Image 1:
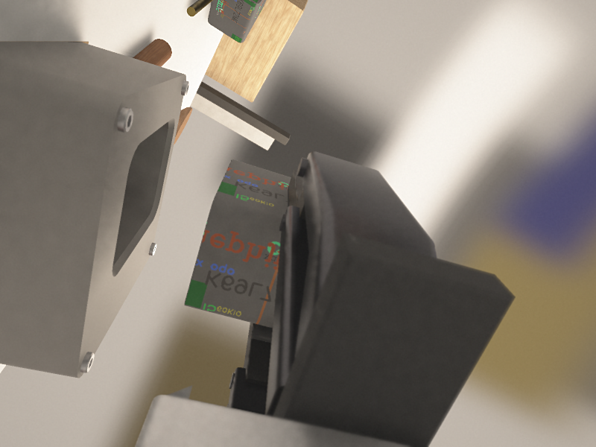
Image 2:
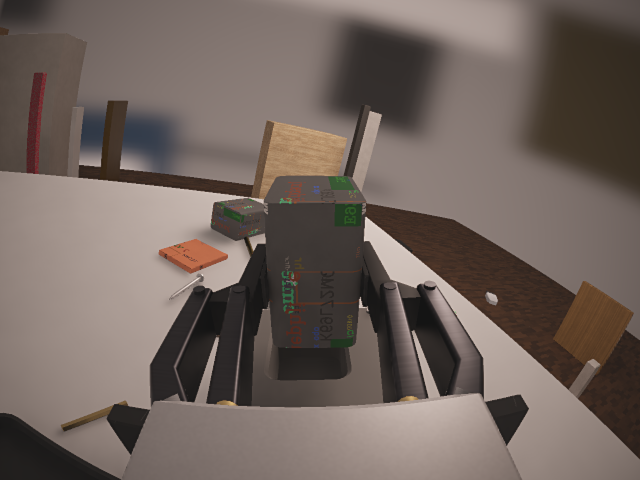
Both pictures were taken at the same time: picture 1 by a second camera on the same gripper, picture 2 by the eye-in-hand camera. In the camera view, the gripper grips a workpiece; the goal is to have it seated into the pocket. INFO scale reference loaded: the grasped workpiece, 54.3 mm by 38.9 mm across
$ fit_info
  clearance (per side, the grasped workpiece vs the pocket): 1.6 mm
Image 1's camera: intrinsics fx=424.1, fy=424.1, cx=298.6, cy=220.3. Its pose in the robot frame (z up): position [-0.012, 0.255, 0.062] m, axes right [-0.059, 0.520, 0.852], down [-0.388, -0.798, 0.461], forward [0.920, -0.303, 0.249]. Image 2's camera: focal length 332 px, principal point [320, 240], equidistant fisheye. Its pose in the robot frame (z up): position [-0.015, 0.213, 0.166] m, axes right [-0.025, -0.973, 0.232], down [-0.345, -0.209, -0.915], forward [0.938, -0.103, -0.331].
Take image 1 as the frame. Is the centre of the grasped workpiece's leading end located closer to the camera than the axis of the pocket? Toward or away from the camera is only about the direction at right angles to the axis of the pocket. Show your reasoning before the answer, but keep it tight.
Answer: Image 1: leading end at [210, 224], pocket at [147, 189]
Image 2: leading end at [313, 314], pocket at [307, 343]
Let g be the gap along the axis, d the offset away from image 1's camera, and s the offset downward in image 1
s ≈ 6.7 mm
In image 1 it looks 23.8 mm out along the axis: 0.98 g + 0.18 d = 23.8
In image 2 it looks 3.7 mm across the axis (right is positive): 0.42 d + 0.91 s = 3.7
Solving: g = 25.3 mm, d = -5.7 mm
Answer: yes
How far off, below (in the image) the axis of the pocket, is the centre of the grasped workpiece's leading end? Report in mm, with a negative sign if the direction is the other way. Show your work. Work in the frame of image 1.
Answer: Leading end at [210, 224], pocket at [147, 189]
Gap along the axis ≈ 25.2 mm
Pushed straight in, it lands at [139, 206]
Its miss has a component of 18.6 px down in the image
Scale that way ≈ 2.79 px/mm
Offset = 18.6 / 2.79 = 6.7 mm
Answer: 6.7
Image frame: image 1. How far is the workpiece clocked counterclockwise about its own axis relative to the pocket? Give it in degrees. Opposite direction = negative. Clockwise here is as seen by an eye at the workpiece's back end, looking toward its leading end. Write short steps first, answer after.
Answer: Across its leading end, its midline runs from [197, 269] to [224, 175]
Matched to the pocket, that would run from [197, 269] to [224, 175]
So it's rolled about 0°
Answer: 0
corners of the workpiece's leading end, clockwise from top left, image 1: [233, 156], [209, 239], [181, 311], [212, 201]
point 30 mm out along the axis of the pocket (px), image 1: [228, 210]
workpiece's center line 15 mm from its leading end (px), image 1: [250, 236]
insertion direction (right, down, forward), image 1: [-0.95, -0.25, -0.17]
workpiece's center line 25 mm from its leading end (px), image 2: [314, 272]
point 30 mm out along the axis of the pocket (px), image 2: [306, 299]
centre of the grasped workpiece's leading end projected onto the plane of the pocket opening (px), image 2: [314, 351]
